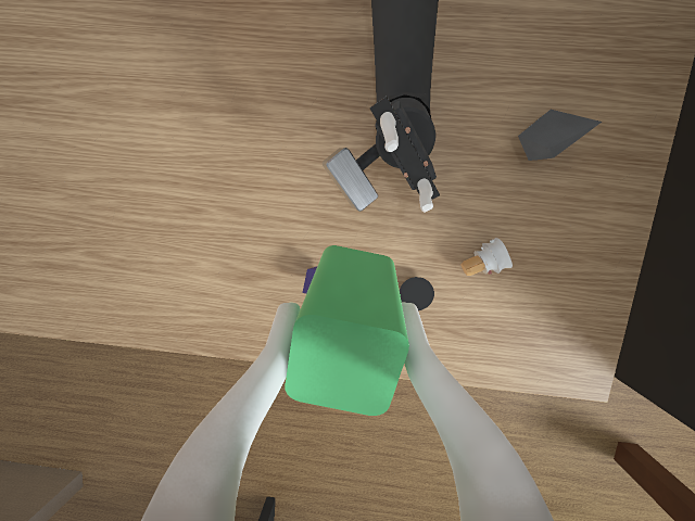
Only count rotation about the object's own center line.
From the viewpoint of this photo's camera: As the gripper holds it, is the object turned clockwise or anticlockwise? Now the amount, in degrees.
11° clockwise
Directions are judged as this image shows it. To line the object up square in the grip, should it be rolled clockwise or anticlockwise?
anticlockwise
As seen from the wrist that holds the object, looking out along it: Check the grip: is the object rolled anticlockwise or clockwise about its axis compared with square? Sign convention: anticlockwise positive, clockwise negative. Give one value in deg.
-11
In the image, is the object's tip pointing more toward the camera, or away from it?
away
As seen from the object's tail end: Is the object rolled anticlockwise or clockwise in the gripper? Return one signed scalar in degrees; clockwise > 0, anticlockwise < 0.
+11
